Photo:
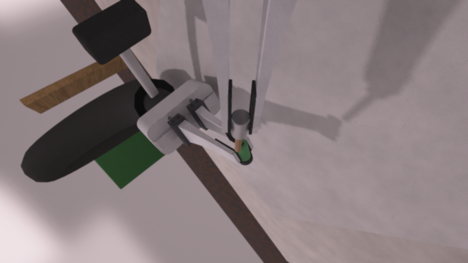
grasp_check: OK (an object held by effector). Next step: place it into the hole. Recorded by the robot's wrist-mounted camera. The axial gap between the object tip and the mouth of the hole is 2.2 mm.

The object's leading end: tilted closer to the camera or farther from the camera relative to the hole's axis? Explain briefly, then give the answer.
Leading end at (237,149)
50 mm back along its center line: (240,121)
If it were straight, that would be at (224,110)
The difference has a component of 13.6 px closer to the camera
At about 1.18 px/mm, that's 13.6 / 1.18 = 11.5 mm
Its rear end leans asin(11.5 / 50) = 13° that way, so its leading end points farther from the camera
Final answer: Farther
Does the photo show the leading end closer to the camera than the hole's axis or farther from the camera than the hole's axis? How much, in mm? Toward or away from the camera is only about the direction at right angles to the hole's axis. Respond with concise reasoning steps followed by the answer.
Leading end at (237,149), hole at (240,143)
Gap along the axis ≈ 2.2 mm
Pushed straight in, it lands at (238,150)
Its miss has a component of 5.5 px closer to the camera
Scale that way ≈ 1.0 px/mm
Offset = 5.5 / 1.0 = 5.5 mm
Final answer: 5.5 mm closer
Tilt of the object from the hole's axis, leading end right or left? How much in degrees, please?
9 deg left
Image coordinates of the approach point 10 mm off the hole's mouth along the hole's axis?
(238,137)
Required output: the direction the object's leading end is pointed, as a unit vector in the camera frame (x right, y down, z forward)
[-0.02, 0.42, 0.91]
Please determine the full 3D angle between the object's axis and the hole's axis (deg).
16
